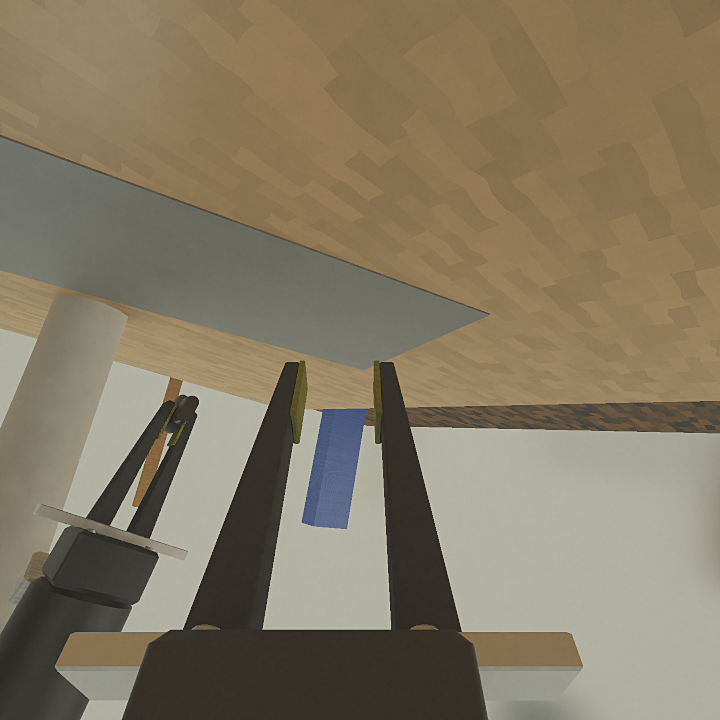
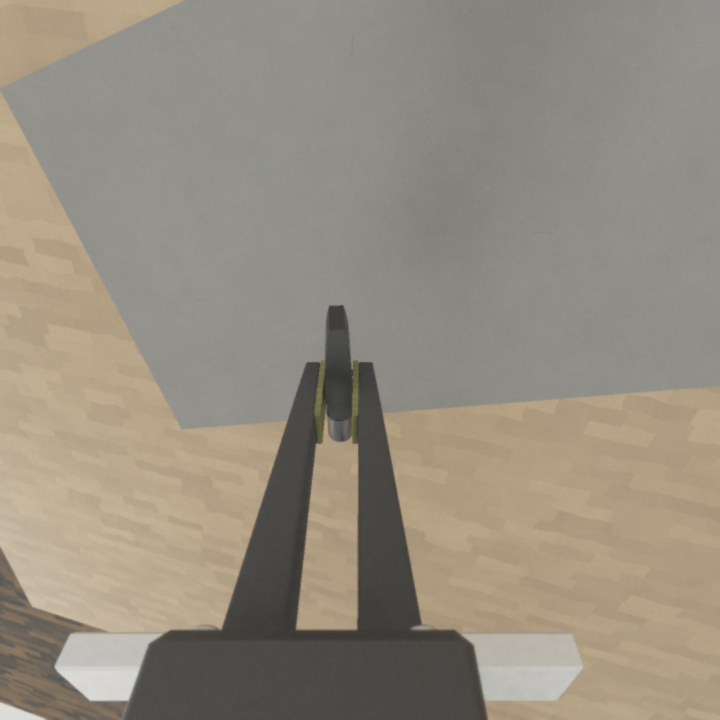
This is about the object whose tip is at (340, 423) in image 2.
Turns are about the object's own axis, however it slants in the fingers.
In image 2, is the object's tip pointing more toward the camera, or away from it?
away
